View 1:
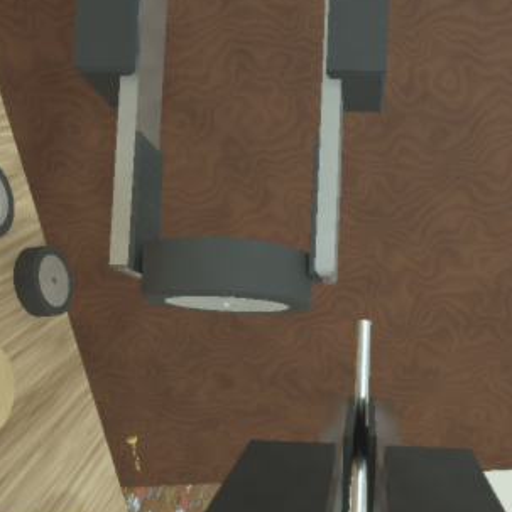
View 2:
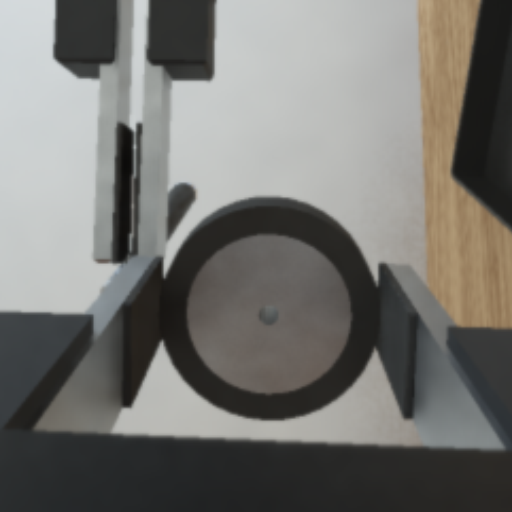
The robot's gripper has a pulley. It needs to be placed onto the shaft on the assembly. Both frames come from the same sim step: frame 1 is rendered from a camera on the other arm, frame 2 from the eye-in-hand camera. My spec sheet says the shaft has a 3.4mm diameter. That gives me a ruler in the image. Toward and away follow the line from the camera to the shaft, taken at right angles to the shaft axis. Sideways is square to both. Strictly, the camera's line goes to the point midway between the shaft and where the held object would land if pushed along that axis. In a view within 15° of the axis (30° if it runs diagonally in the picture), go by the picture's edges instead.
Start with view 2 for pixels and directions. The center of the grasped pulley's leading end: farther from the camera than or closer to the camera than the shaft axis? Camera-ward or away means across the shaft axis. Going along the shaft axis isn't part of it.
closer
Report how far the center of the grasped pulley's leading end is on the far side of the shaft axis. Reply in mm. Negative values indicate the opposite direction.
-13.5
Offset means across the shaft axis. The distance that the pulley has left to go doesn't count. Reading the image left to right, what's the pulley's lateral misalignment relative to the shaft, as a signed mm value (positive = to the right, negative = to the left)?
+32.2 mm
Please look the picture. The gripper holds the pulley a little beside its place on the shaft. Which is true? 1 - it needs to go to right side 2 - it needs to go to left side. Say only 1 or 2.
2
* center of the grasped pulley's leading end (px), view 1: [227, 304]
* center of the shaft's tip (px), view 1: [363, 321]
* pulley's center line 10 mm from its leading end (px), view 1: [229, 266]
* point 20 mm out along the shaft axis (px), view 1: [366, 244]
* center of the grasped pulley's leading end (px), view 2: [269, 296]
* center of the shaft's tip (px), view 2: [107, 292]
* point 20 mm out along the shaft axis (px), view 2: [84, 322]
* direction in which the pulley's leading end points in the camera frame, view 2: [0.05, -0.13, 0.99]
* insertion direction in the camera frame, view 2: [0.05, -0.13, 0.99]
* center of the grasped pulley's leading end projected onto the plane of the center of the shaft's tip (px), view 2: [269, 292]
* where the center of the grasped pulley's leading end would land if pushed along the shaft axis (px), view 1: [227, 316]
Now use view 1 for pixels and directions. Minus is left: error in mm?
-34.9 mm
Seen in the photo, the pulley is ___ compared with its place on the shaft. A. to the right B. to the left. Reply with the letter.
B
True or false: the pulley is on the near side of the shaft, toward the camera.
False
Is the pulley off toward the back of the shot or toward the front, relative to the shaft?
Toward the back
